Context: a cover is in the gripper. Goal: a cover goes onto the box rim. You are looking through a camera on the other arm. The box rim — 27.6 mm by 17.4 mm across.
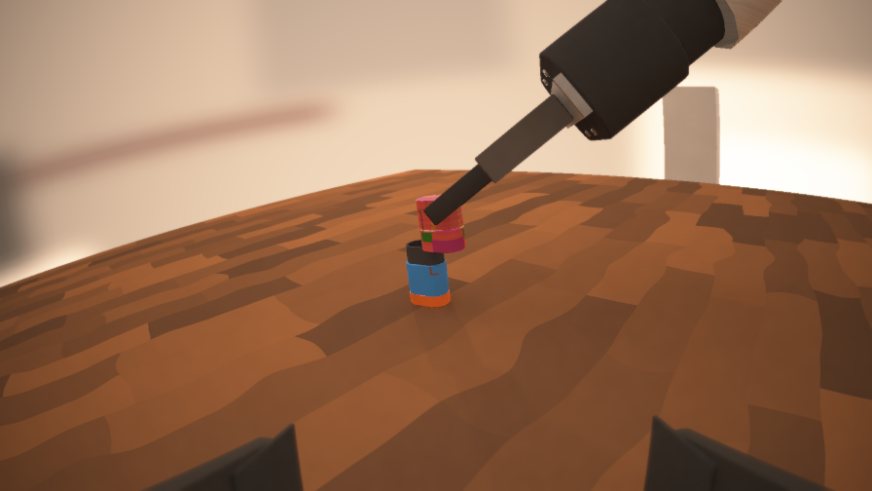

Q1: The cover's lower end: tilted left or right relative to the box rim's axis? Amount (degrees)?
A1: Right, 1°

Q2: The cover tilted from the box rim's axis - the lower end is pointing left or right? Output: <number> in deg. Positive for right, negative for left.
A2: 1

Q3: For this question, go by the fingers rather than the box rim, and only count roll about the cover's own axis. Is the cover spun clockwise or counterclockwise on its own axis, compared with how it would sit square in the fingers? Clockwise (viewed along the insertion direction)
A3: Clockwise

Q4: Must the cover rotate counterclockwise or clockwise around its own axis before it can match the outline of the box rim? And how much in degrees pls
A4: Counterclockwise, 3°

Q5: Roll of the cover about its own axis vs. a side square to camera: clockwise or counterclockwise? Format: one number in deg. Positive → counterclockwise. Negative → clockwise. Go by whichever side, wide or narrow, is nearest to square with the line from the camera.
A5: -35

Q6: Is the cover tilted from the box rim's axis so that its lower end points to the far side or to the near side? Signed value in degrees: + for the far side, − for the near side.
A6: -1

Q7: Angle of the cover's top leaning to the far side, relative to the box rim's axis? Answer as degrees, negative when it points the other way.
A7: 1

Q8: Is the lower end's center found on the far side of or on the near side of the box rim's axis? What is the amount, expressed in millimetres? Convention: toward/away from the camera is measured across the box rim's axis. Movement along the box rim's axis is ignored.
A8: Can't tell exactly from this view: probably between 26.0 mm to the near side and 15.0 mm to the near side. I'd look again from closer, or from another side.

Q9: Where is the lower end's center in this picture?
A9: (444, 247)

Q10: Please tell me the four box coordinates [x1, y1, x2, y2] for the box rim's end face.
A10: [405, 239, 442, 248]

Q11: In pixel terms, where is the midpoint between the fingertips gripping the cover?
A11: (435, 214)

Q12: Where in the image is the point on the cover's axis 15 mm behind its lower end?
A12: (441, 226)

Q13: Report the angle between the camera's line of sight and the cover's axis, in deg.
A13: 74°

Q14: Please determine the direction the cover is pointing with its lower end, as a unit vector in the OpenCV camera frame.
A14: [0.13, 0.95, 0.27]

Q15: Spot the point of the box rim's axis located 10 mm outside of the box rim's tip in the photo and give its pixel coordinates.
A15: (422, 230)

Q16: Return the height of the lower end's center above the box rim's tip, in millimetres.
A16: 0.6 mm

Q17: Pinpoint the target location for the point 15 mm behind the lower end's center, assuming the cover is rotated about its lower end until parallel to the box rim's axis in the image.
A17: (441, 226)

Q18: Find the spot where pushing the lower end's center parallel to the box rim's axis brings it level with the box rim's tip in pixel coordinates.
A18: (444, 248)
